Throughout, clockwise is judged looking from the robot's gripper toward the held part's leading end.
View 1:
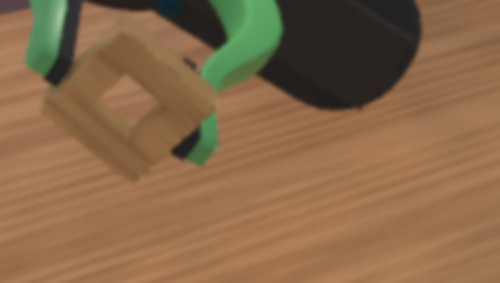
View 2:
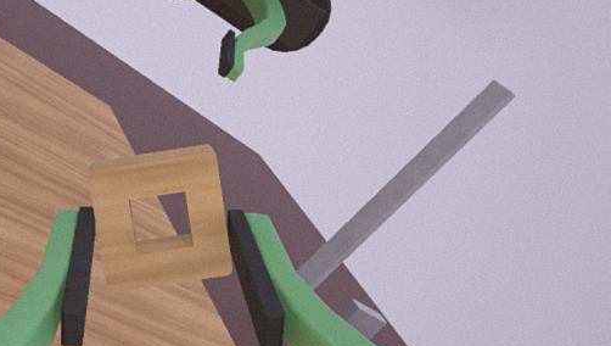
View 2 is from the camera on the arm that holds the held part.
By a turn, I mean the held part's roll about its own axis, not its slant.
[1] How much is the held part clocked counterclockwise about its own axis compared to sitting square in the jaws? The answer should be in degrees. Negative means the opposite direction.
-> 10
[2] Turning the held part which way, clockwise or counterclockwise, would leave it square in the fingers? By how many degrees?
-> 10° clockwise
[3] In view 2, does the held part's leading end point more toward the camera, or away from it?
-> away
